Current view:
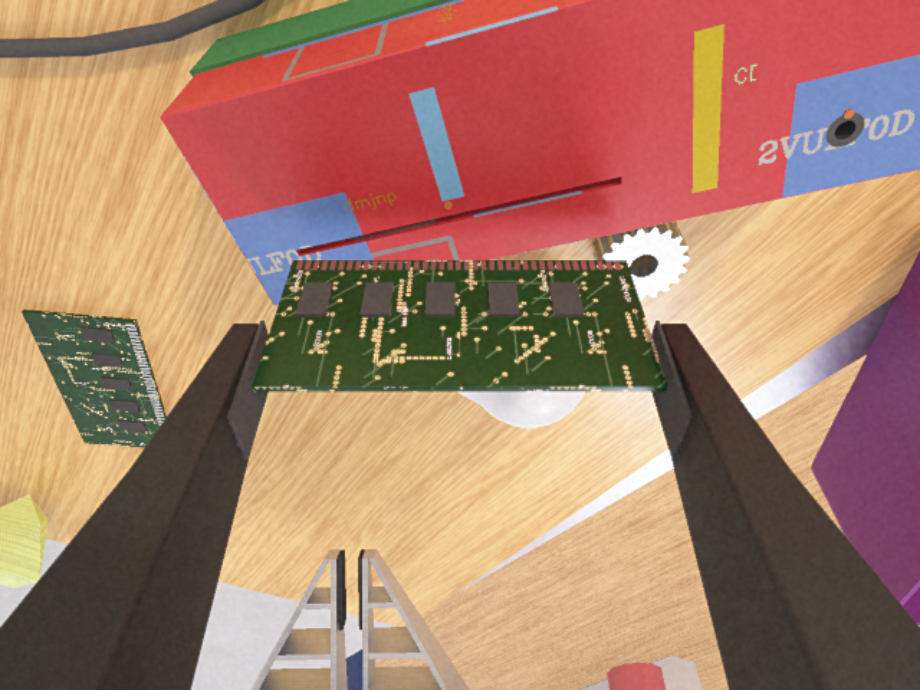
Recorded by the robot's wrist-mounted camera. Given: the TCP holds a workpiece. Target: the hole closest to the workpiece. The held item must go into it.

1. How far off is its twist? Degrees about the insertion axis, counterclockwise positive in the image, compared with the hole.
-14
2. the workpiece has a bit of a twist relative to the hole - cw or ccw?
cw
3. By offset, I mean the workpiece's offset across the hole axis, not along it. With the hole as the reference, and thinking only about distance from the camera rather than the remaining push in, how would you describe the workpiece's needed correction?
Closer to the camera
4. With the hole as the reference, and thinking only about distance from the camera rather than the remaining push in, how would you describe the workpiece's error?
Further from the camera than the target
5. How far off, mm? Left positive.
-1.8 mm
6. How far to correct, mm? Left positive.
1.8 mm
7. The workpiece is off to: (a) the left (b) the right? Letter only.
b
